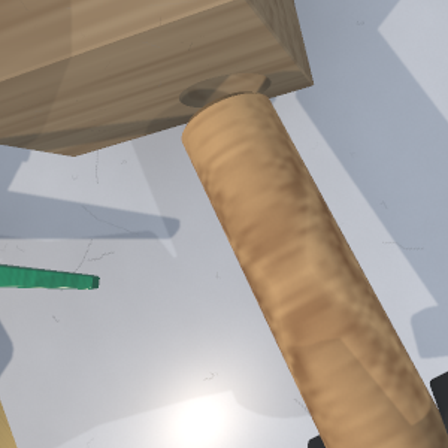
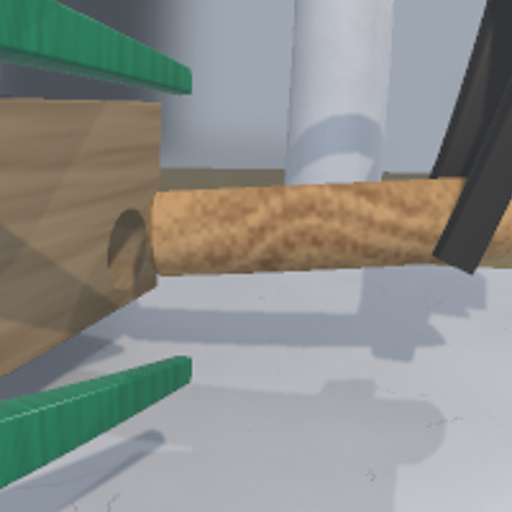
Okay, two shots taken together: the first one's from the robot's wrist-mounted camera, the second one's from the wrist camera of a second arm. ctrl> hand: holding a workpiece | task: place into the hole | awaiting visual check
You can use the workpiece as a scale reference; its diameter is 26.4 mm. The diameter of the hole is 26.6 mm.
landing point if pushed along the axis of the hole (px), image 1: (217, 86)
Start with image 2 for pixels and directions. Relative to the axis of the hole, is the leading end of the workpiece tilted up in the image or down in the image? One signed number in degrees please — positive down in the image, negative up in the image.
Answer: 9
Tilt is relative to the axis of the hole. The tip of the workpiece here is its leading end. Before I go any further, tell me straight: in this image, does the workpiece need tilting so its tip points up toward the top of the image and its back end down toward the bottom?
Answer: Yes
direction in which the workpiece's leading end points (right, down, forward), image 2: [-0.99, 0.05, 0.14]
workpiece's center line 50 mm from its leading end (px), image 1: (308, 283)
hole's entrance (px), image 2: (128, 249)
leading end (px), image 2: (153, 234)
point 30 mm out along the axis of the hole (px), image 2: (216, 261)
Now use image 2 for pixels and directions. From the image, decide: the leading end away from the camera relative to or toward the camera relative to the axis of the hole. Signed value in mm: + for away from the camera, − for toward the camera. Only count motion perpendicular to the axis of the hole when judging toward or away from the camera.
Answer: -1.4
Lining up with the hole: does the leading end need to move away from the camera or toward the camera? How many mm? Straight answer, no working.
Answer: away, 1.4 mm
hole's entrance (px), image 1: (225, 91)
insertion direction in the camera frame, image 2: [-0.92, -0.09, 0.39]
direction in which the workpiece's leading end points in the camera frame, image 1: [-0.45, -0.85, 0.27]
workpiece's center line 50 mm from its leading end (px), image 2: (315, 227)
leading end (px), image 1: (224, 117)
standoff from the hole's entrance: 8.8 mm
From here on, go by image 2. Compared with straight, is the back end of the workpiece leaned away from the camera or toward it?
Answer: Away from the camera
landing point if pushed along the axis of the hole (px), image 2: (128, 231)
